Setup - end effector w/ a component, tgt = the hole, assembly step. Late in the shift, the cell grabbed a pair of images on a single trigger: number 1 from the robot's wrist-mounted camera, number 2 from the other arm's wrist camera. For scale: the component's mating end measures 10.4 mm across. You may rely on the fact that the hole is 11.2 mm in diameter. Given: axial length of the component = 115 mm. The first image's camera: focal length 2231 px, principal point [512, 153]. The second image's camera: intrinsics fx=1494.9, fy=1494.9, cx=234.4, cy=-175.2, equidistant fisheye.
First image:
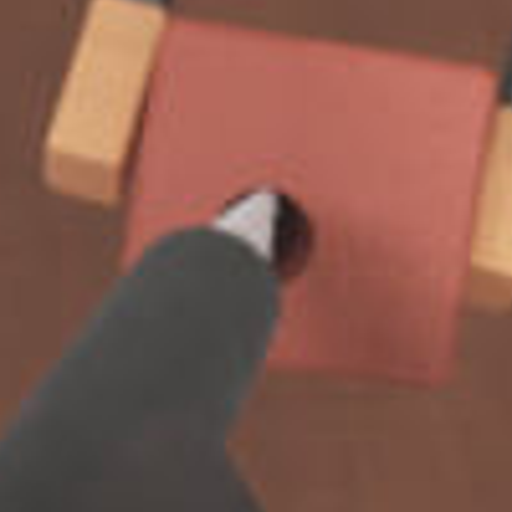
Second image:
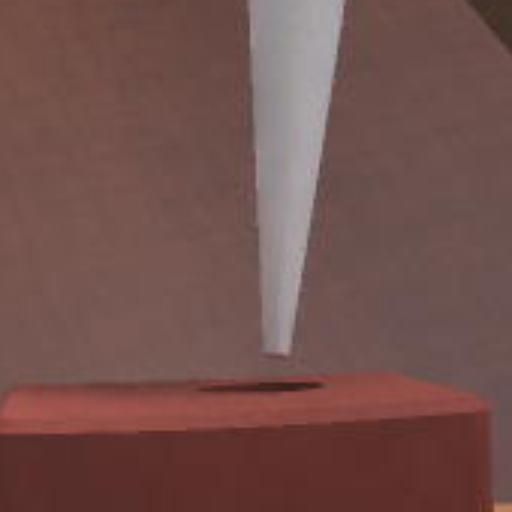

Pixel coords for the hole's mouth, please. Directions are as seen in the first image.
[263, 239]

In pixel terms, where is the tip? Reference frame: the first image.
[264, 200]

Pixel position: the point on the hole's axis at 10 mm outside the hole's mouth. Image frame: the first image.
[266, 244]

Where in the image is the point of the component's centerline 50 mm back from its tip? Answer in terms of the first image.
[187, 328]

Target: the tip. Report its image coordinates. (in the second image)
[276, 355]

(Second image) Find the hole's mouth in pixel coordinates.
[262, 387]

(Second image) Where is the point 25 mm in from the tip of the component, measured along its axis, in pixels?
[292, 81]

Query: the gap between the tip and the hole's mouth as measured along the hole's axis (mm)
3.1 mm

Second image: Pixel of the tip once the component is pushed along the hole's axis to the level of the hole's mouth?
[277, 391]

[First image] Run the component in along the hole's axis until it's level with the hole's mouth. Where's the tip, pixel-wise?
[263, 199]

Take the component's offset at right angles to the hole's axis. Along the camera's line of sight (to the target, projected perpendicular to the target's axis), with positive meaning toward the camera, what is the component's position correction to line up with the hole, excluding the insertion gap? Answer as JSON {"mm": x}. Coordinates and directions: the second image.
{"mm": -4.2}

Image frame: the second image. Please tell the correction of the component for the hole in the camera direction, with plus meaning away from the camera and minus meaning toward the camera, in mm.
+4.2 mm

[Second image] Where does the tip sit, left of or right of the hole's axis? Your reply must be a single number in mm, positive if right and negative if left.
1.3

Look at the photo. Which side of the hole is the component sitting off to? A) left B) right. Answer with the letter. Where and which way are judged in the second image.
B

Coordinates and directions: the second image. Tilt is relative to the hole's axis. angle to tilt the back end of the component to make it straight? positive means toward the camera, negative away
+13°

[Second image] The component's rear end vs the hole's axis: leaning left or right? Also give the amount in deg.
Right, 6°

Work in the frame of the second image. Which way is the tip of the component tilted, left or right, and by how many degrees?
Left, 6 degrees
